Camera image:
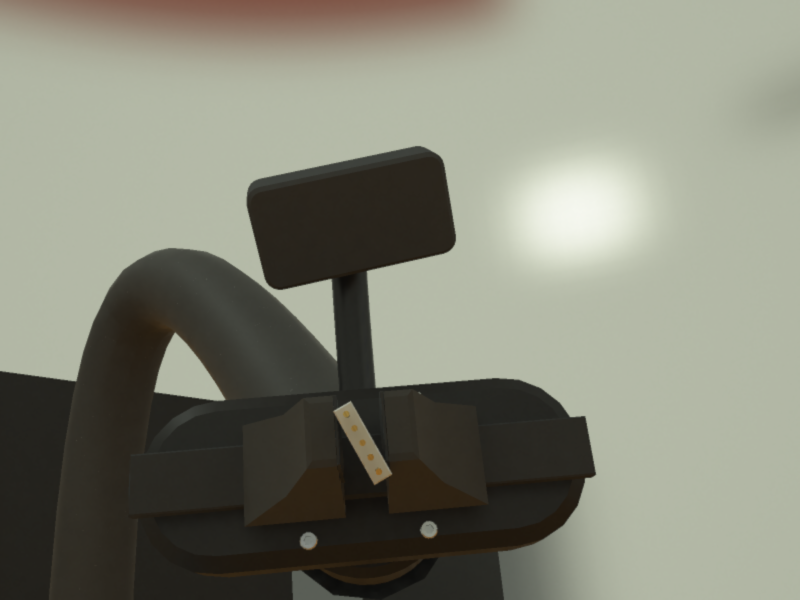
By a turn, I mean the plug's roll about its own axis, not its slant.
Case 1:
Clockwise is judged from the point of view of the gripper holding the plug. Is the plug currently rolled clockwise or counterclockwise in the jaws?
clockwise
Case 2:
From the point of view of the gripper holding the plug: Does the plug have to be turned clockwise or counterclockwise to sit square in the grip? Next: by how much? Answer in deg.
counterclockwise, 25 degrees
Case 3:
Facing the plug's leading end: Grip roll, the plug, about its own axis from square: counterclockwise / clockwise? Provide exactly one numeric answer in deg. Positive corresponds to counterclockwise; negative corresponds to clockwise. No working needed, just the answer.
25
